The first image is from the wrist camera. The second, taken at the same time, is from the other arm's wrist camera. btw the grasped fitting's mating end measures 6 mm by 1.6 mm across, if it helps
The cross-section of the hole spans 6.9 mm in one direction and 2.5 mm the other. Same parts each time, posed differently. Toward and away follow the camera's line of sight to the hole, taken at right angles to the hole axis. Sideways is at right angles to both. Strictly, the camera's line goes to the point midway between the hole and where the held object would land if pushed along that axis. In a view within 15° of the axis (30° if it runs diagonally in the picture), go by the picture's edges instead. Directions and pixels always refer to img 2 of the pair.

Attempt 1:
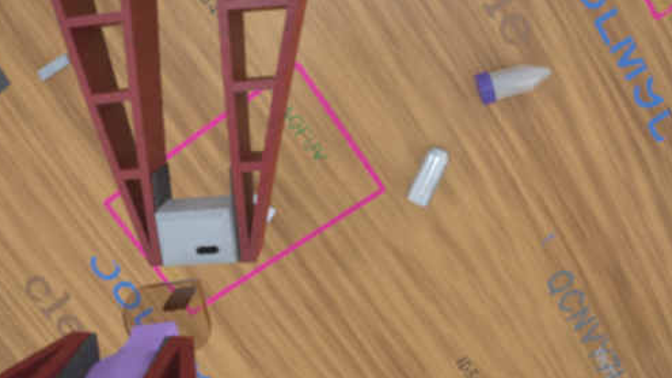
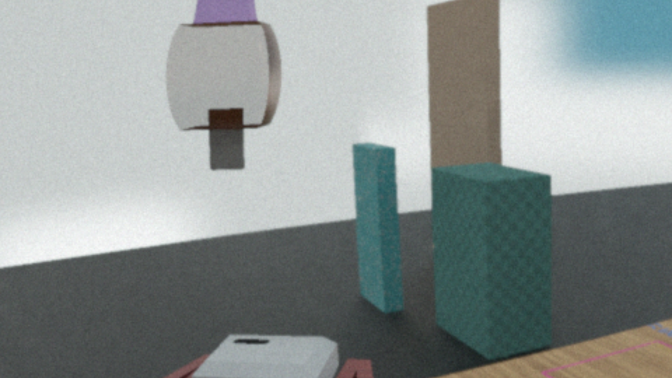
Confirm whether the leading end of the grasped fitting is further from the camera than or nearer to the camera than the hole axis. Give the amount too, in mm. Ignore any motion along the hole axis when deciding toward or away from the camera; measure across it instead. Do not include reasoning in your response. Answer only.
Nearer, 1 mm

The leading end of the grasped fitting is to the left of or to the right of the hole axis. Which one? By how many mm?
Left, 1 mm

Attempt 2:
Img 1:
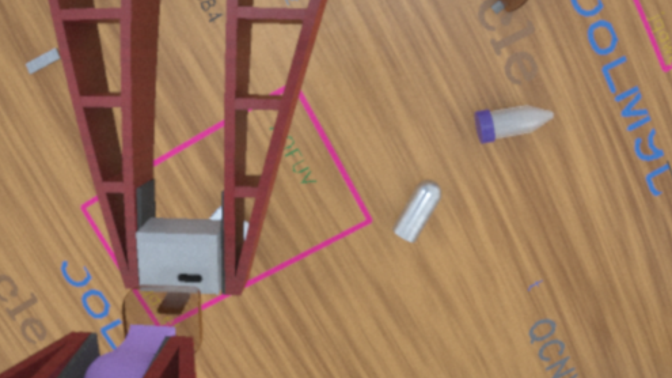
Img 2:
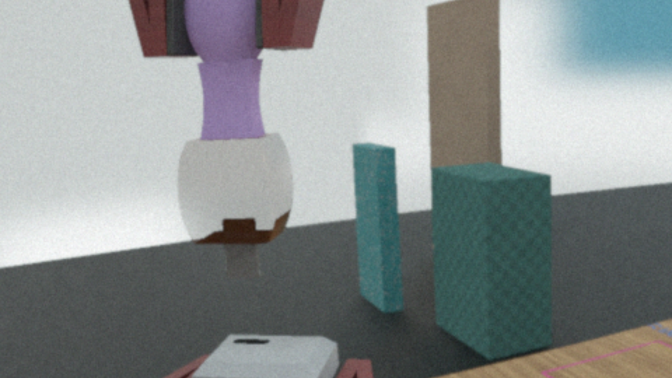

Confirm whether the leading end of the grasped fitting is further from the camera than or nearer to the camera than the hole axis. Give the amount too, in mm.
0 mm

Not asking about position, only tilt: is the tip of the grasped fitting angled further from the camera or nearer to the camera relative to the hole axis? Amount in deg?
0 deg

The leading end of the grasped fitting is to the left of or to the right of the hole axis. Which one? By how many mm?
0 mm

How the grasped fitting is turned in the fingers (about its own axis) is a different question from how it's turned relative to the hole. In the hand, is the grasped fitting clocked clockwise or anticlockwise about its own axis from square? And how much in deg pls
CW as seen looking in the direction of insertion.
Clockwise, 1 deg
